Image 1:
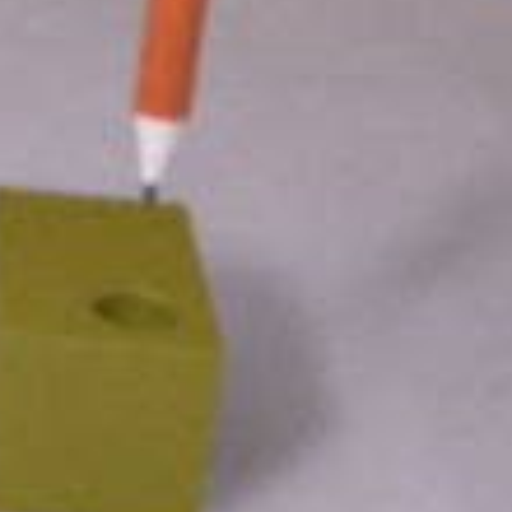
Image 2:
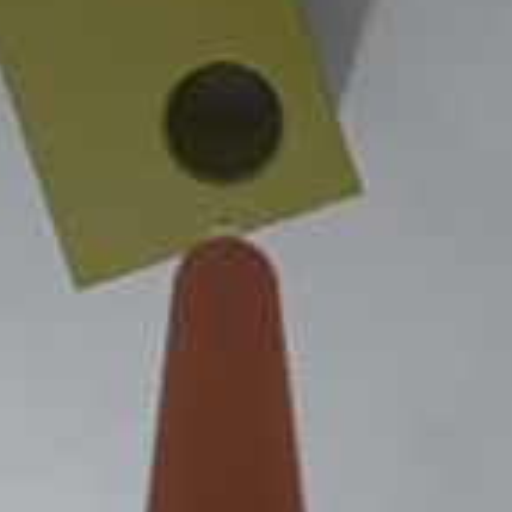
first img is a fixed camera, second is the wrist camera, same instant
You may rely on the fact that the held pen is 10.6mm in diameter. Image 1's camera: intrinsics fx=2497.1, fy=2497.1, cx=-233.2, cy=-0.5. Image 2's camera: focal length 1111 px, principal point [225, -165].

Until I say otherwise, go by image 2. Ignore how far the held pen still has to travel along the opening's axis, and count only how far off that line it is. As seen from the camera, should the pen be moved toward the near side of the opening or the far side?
near
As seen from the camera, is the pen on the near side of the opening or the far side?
far
